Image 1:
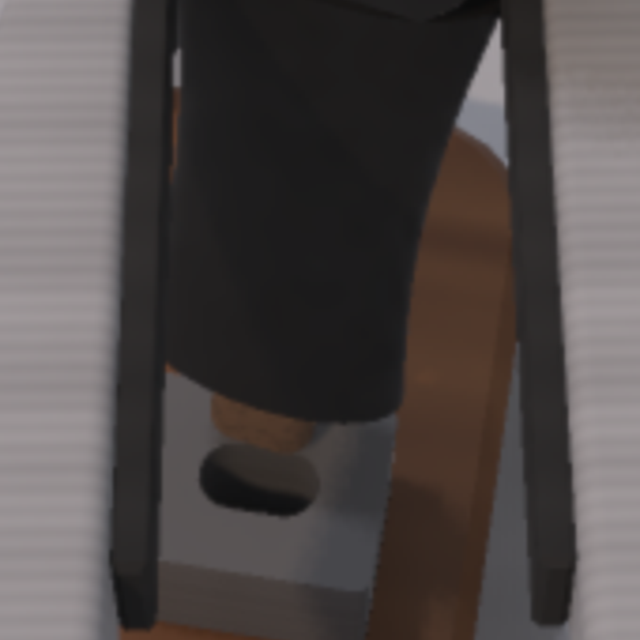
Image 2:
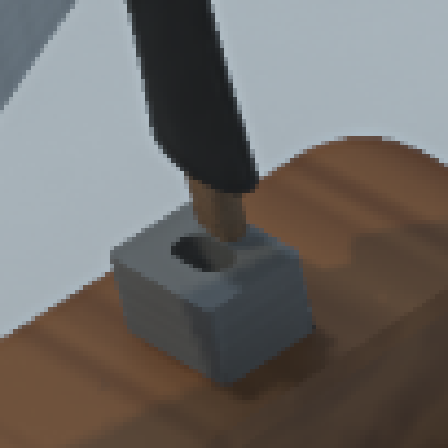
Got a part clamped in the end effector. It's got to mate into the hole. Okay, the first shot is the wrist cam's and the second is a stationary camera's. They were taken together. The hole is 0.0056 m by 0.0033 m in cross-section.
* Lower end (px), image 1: (261, 421)

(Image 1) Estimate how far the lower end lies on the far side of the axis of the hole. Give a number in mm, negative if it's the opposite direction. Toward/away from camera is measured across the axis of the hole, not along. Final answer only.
2.4

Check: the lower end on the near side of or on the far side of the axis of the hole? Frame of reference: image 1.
Far side

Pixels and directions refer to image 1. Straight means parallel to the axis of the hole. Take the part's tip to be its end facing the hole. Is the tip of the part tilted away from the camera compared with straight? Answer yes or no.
yes

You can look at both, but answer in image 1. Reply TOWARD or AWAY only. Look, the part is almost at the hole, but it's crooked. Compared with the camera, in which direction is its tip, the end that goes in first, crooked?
AWAY
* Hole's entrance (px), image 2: (203, 253)
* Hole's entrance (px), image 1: (259, 479)

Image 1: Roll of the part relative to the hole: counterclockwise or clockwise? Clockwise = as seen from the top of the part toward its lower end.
Clockwise

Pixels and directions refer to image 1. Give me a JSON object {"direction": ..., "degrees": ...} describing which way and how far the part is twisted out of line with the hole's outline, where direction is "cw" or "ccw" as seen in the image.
{"direction": "cw", "degrees": 8}
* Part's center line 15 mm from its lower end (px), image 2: (183, 64)
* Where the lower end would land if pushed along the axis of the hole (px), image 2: (224, 236)
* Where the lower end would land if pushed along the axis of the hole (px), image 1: (261, 432)
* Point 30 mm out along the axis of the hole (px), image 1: (269, 130)
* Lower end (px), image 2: (222, 224)
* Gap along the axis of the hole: 1.2 mm
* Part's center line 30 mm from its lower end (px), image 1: (313, 103)
